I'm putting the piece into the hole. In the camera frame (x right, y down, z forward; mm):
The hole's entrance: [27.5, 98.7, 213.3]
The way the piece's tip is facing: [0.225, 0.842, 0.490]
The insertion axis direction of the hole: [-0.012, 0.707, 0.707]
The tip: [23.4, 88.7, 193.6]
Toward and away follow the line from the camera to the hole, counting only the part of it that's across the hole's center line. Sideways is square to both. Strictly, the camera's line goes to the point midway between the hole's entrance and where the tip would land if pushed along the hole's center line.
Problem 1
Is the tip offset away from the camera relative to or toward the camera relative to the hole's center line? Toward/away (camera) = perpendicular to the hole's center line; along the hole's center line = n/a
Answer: Toward

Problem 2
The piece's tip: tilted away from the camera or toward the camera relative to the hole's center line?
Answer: Toward

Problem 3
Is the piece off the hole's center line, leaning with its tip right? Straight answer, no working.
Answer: Yes

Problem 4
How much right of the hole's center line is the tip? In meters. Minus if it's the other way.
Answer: -0.0017
